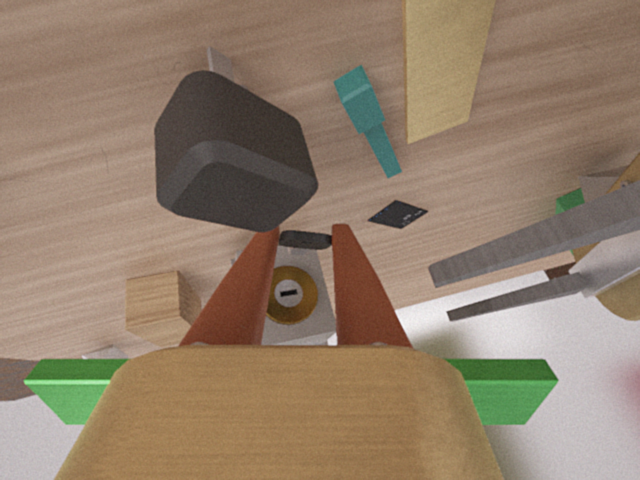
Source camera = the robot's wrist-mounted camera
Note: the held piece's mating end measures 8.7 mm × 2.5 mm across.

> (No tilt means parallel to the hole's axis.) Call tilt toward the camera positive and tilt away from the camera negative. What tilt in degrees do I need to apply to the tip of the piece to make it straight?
+18.7°
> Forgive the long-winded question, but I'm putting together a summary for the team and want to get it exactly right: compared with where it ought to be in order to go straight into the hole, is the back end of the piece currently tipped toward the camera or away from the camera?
Toward
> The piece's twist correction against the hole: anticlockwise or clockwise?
The twist correction is anticlockwise.
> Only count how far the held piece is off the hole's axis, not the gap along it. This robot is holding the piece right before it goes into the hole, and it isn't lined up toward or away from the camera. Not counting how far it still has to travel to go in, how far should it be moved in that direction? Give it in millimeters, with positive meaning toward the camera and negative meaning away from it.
+16.5 mm
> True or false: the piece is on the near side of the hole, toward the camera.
False
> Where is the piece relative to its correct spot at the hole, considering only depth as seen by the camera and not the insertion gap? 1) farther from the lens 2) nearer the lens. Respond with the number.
1
